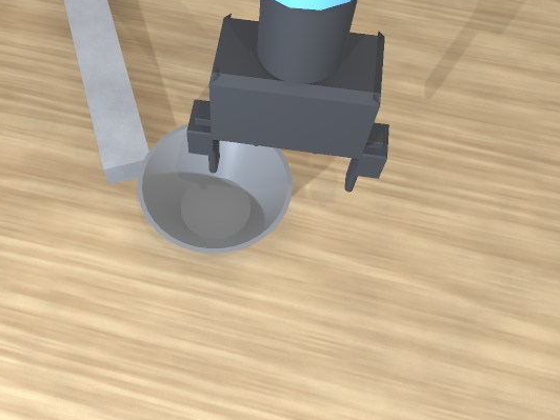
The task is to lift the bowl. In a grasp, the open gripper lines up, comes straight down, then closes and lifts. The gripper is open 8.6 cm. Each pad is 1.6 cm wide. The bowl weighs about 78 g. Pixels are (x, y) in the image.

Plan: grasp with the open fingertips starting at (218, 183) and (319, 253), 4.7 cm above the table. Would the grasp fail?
Yes
